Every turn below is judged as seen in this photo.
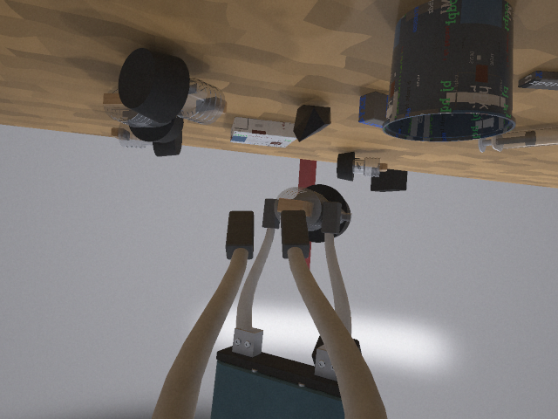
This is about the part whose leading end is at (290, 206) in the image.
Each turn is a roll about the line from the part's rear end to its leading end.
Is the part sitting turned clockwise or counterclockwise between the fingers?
clockwise

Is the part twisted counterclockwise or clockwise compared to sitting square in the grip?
clockwise
